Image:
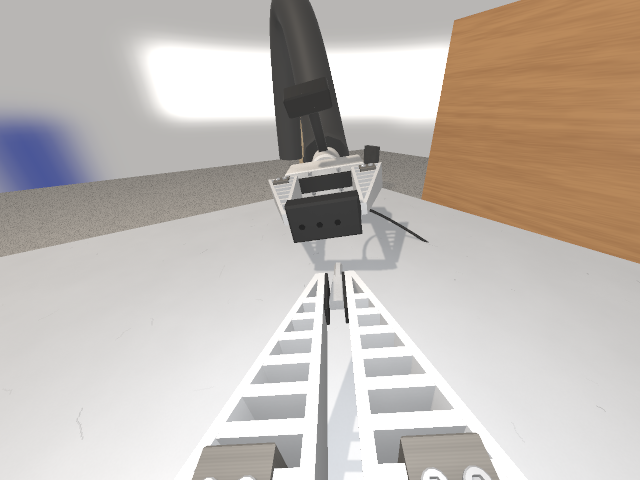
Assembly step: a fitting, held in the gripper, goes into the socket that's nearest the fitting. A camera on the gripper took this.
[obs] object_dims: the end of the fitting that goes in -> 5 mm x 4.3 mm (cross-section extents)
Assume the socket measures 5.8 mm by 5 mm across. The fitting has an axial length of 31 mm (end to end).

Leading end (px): (338,265)
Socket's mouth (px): (337,222)
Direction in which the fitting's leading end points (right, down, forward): [0.06, -0.51, 0.86]
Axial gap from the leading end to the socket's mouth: 56 mm
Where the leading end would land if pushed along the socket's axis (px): (336,223)
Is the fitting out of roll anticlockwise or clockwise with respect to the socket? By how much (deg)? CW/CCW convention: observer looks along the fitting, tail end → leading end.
Hard to tell from this view: somewhere between 27.0° clockwise and 16.0° anticlockwise. A closer look or another angle would help.
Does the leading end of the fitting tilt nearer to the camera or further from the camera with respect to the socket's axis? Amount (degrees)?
Nearer, 0.6°
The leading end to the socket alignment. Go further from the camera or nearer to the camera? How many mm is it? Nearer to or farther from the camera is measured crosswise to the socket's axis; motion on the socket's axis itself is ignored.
Nearer, 1 mm
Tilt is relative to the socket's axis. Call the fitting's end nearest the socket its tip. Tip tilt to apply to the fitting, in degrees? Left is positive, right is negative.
+3.7°
